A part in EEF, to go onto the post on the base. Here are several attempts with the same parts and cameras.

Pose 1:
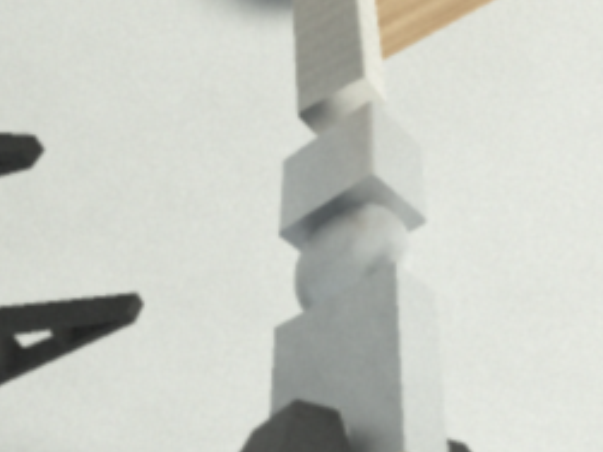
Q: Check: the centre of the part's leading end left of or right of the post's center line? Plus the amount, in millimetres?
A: Right, 1.0 mm
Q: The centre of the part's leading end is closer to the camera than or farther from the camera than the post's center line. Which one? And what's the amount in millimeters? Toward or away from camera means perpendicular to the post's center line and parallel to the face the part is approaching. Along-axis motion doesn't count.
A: Farther, 2.1 mm
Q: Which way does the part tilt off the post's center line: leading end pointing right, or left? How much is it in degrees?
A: Right, 3 degrees
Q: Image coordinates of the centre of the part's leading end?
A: (350, 154)
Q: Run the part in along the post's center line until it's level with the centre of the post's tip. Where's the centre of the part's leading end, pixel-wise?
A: (347, 116)

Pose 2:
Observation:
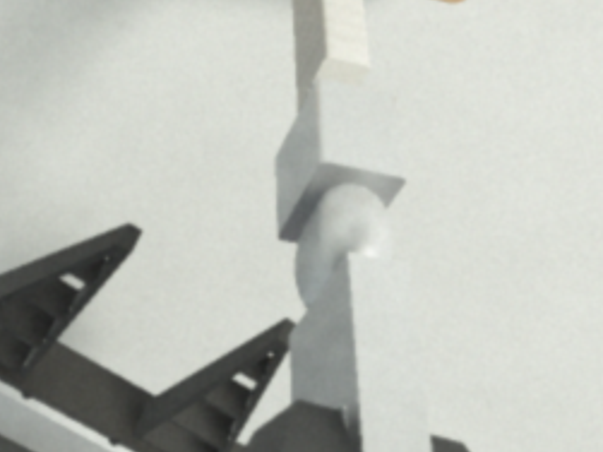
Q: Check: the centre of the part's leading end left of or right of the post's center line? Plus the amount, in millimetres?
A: Left, 0.3 mm
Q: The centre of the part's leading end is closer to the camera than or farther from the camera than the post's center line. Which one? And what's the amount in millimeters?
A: Farther, 0.2 mm
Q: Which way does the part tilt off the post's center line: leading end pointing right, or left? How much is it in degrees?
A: 0 degrees
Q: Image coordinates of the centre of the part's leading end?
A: (333, 128)
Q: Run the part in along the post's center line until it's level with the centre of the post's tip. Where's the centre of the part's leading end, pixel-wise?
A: (330, 93)

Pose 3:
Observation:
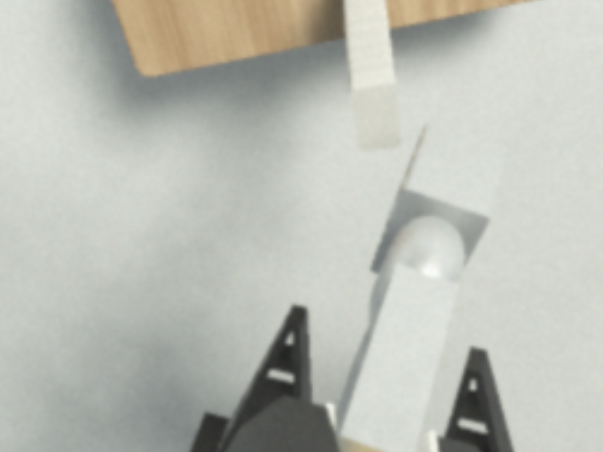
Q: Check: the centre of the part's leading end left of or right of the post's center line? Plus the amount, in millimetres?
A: Right, 11.6 mm
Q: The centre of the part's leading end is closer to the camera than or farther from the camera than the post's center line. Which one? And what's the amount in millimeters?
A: Farther, 3.8 mm
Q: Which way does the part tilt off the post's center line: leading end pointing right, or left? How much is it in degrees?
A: Right, 17 degrees
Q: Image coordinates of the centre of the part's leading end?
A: (447, 177)
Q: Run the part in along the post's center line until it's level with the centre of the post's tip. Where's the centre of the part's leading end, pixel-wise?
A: (437, 122)

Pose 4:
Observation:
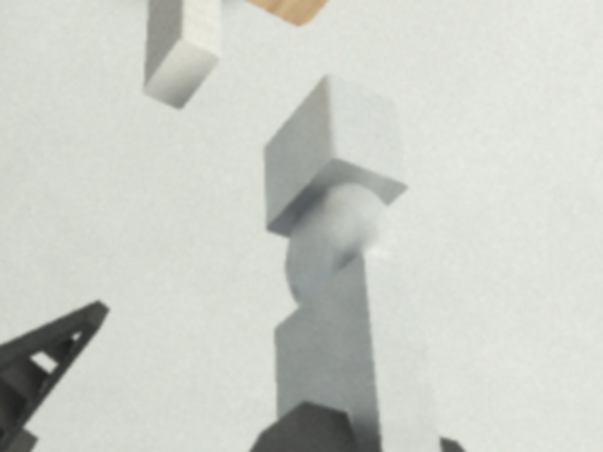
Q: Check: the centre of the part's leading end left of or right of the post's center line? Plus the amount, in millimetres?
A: Right, 26.8 mm
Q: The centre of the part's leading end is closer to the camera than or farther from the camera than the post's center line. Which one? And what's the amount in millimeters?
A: Farther, 2.0 mm
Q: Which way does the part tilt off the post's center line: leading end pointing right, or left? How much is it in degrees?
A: 0 degrees
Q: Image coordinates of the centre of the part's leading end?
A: (328, 126)
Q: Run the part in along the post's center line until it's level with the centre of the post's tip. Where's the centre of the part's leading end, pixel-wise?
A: (323, 77)

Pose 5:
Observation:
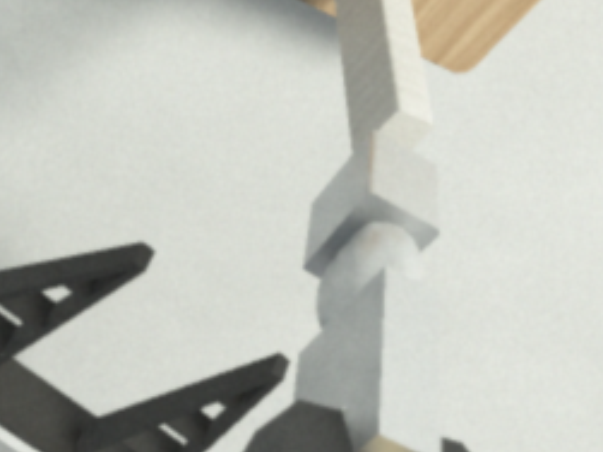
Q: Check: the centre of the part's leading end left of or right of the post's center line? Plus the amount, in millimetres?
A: Left, 4.7 mm
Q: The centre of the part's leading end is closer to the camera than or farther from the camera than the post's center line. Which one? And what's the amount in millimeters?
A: Farther, 2.7 mm
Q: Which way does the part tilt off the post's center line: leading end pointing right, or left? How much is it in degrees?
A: Right, 6 degrees
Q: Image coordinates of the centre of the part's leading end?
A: (372, 186)
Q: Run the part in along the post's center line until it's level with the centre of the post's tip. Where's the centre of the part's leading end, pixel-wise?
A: (369, 157)

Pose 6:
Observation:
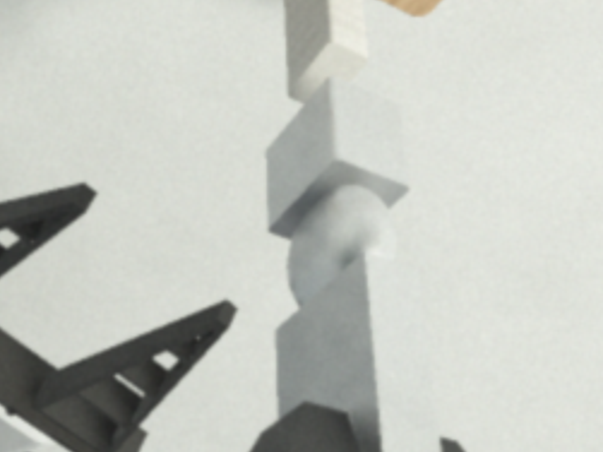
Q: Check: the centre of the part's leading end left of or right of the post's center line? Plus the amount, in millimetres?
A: 0.0 mm
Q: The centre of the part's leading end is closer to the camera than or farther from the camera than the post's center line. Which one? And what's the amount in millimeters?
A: 0.0 mm
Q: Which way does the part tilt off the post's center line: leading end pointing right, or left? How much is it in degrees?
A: 0 degrees
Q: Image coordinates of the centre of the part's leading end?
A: (330, 128)
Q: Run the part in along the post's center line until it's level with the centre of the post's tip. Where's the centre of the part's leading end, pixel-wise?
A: (326, 78)
